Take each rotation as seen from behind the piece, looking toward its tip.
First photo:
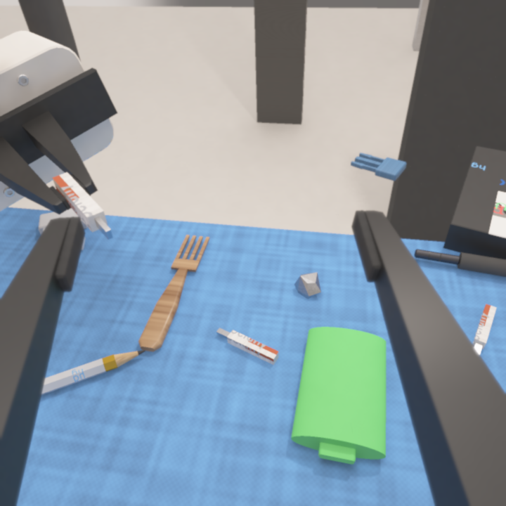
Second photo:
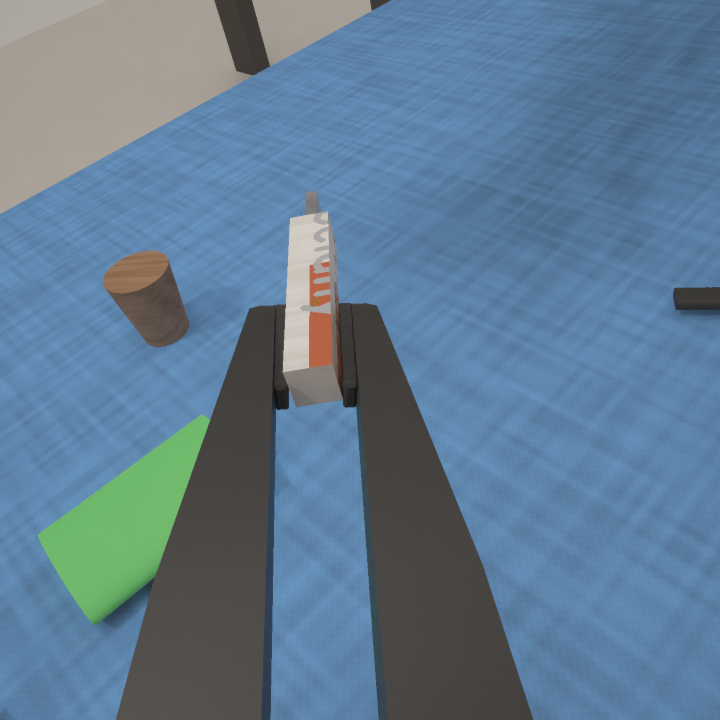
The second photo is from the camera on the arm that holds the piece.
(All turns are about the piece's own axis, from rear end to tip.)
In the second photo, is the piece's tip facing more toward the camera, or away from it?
Away

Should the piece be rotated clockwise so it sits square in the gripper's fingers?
Yes
